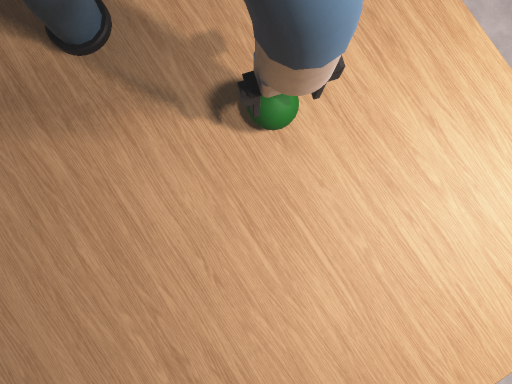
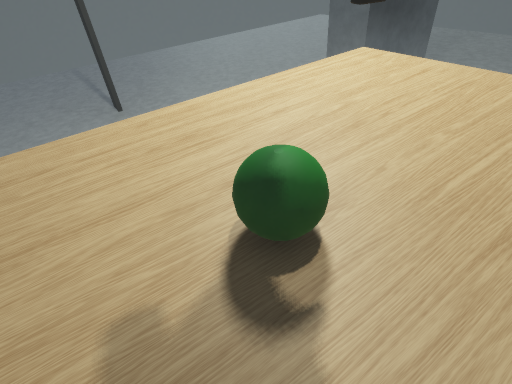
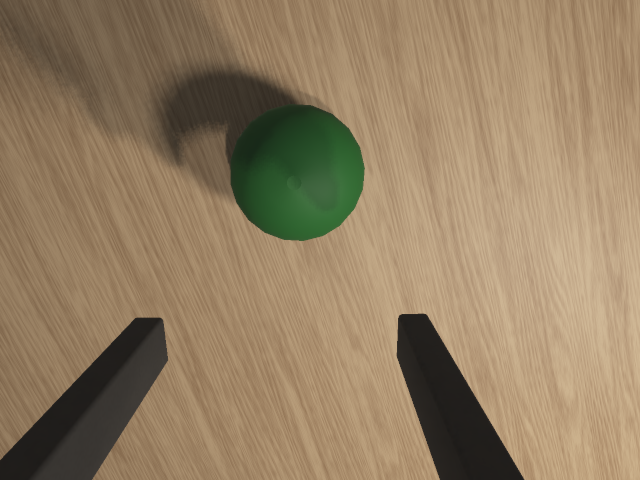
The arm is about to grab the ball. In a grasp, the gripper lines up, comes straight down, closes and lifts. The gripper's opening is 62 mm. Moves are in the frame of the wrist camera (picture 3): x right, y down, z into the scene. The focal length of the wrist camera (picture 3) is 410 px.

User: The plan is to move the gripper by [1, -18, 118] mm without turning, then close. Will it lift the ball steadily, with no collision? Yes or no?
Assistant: No
